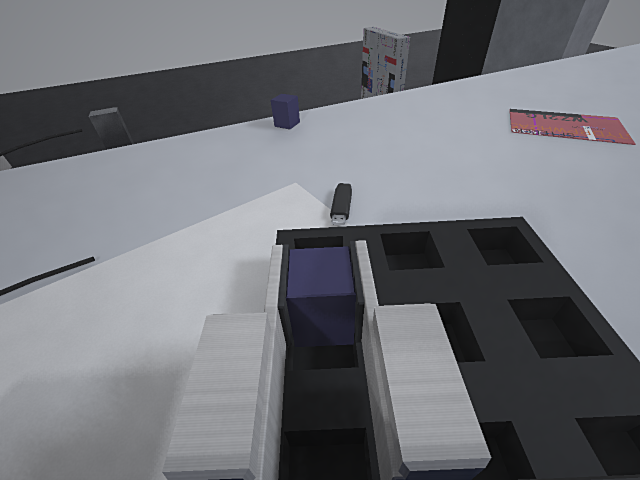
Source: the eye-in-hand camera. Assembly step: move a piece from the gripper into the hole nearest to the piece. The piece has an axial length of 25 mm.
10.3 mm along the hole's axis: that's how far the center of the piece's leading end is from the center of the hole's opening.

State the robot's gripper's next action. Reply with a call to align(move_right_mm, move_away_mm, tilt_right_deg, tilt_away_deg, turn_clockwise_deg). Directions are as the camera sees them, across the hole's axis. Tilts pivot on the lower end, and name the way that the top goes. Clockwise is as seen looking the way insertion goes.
align(-1.0, 0.5, 0, 0, 0)
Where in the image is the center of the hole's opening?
[321, 336]
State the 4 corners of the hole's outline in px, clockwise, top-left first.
[290, 310], [351, 307], [358, 367], [287, 370]
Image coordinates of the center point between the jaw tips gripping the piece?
[320, 263]
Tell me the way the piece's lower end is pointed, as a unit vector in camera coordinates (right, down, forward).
[0.05, 0.74, 0.67]
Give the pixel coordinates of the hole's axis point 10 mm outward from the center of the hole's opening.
[320, 320]
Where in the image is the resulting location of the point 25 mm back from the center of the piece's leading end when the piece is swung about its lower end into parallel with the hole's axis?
[319, 270]
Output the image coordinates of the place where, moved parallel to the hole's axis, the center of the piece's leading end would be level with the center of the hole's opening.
[324, 337]
